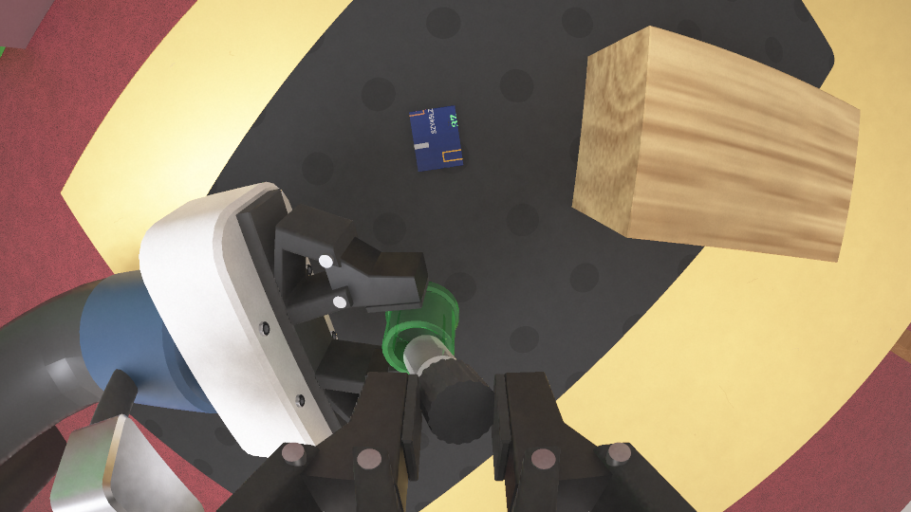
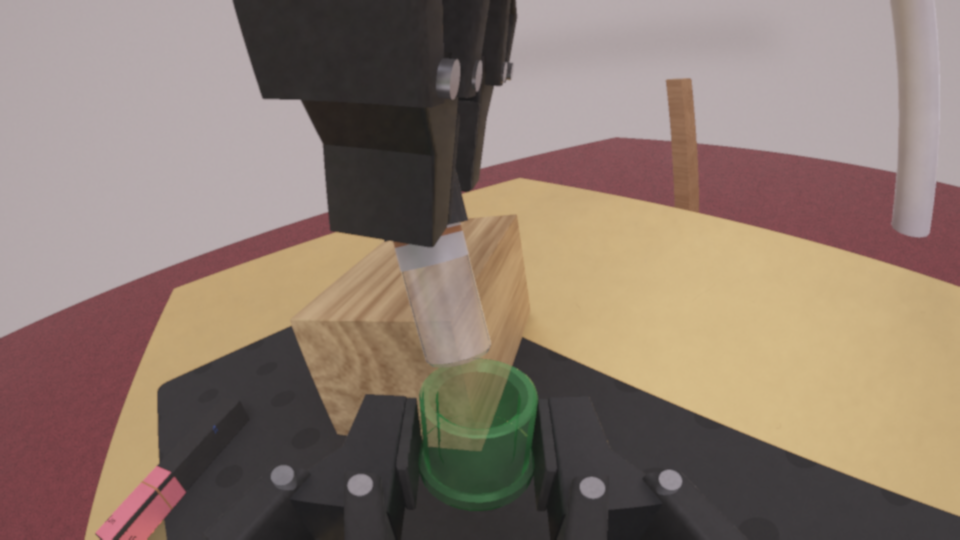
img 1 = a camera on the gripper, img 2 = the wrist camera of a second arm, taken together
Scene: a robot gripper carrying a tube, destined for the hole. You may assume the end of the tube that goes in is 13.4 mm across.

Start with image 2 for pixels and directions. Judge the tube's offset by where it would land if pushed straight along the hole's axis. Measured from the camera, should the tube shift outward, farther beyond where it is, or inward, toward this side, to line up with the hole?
Inward
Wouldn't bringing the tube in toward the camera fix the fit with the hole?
Yes
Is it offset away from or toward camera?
Away
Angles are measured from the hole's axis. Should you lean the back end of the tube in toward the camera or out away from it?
toward
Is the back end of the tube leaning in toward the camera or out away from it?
away
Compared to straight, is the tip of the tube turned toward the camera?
Yes
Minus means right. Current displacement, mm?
3.9 mm
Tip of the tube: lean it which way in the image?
Left
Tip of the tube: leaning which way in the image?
Right
